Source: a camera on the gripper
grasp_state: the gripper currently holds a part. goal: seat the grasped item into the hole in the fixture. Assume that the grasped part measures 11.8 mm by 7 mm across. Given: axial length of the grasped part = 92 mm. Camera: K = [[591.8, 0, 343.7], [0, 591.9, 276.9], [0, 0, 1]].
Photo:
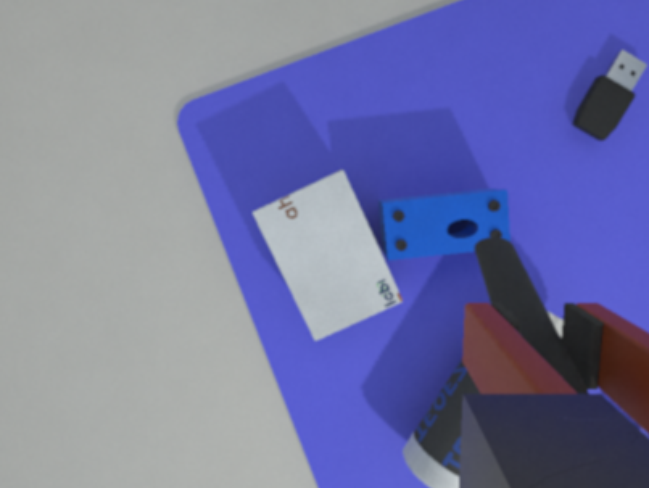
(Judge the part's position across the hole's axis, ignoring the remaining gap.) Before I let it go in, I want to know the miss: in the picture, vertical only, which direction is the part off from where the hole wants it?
Down
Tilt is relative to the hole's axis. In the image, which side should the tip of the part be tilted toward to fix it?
Left
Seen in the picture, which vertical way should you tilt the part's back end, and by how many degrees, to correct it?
Up, 11.5°
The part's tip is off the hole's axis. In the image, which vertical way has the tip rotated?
Up
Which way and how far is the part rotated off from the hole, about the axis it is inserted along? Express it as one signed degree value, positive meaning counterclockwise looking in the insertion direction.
-6.0°
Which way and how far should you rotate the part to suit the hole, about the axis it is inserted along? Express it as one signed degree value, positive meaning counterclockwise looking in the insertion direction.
+6.0°
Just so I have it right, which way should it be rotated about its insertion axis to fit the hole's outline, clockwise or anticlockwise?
Anticlockwise
